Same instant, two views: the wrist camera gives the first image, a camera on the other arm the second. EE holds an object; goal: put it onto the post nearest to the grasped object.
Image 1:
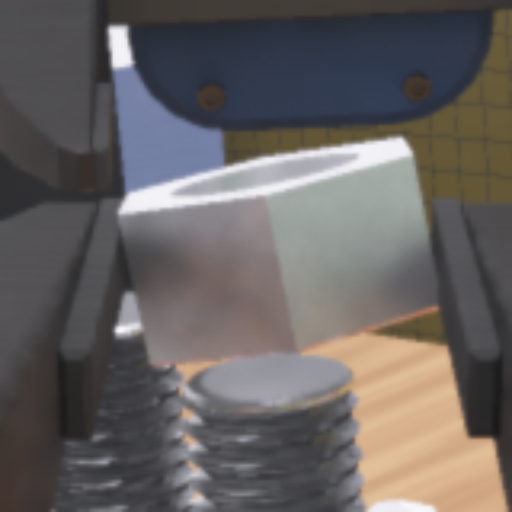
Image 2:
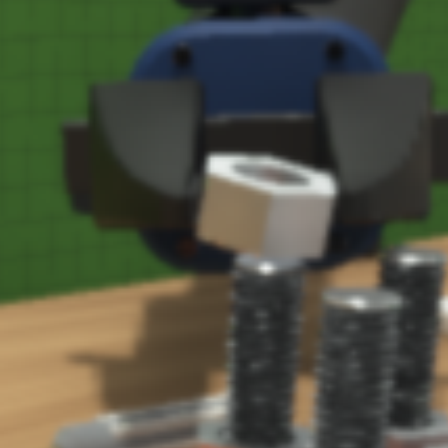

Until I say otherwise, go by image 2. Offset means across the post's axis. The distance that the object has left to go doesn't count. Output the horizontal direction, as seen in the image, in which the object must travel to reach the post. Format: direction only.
right
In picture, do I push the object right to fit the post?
Yes
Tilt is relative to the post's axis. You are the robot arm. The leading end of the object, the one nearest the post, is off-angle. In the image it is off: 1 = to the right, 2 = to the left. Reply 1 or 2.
2
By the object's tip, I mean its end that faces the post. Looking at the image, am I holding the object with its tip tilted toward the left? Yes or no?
Yes
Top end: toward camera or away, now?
toward
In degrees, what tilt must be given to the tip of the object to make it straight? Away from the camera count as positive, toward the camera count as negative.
-4.5°
